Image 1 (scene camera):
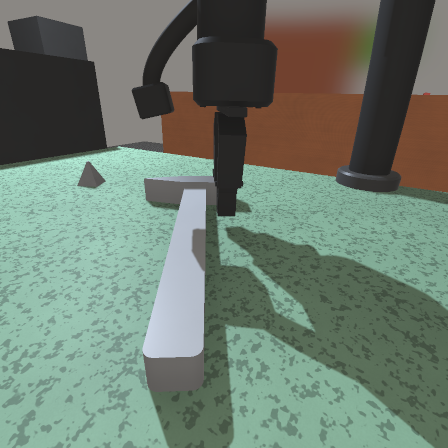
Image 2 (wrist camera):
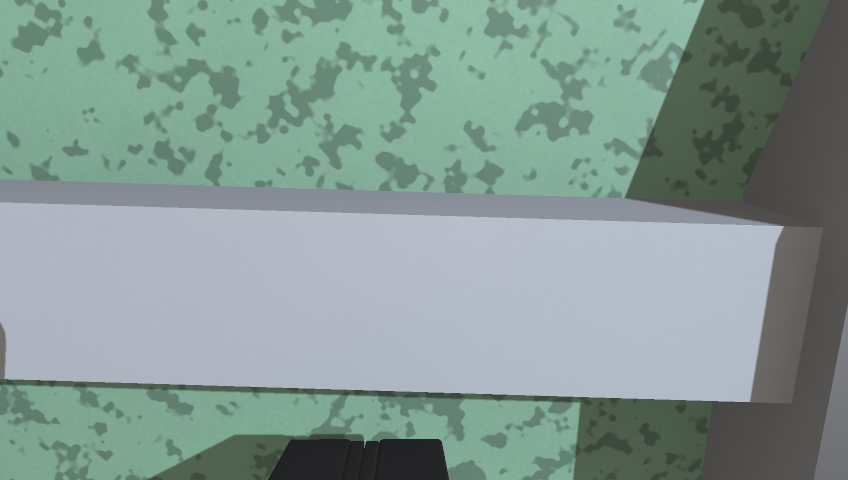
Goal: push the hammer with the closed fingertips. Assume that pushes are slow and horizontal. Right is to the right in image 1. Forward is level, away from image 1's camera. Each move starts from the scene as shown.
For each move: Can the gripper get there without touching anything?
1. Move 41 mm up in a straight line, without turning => Yes
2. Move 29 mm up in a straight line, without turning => Yes
